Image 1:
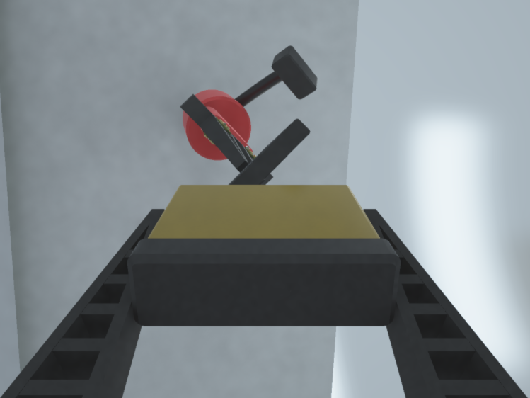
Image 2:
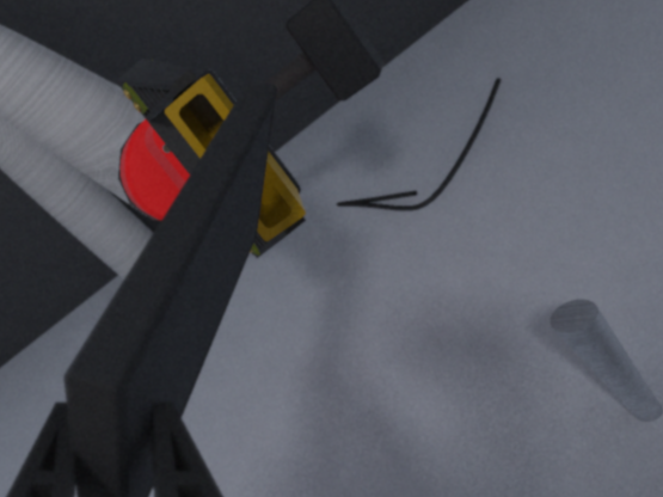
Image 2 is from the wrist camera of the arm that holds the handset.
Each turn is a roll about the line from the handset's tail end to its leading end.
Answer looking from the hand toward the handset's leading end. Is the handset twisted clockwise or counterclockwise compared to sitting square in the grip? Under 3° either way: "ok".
ok
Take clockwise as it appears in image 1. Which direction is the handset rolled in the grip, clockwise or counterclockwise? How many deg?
clockwise, 2°
